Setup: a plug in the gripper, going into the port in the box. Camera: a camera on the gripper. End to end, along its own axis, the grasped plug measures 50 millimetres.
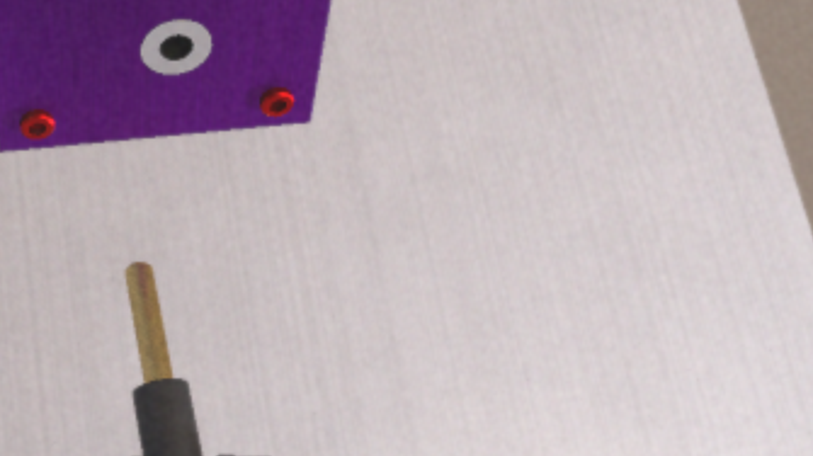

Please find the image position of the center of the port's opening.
[176, 47]

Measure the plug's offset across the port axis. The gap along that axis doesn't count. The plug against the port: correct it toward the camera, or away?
toward the camera

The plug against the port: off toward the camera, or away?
away

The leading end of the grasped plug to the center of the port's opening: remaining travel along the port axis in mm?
9.3 mm

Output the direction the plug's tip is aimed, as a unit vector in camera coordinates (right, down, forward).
[-0.16, -0.86, 0.48]

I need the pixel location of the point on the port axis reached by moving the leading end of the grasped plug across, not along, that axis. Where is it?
[189, 98]

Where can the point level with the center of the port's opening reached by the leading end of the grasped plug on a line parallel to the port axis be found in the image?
[128, 215]

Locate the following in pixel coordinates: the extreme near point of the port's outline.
[174, 34]

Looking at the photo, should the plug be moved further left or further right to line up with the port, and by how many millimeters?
Further right, 10.9 mm

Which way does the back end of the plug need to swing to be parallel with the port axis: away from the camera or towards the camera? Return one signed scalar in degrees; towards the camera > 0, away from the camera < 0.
12.7

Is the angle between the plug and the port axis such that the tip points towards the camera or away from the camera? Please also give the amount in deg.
towards, 12.7°

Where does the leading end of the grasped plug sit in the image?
[137, 266]

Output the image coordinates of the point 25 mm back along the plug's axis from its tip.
[169, 440]
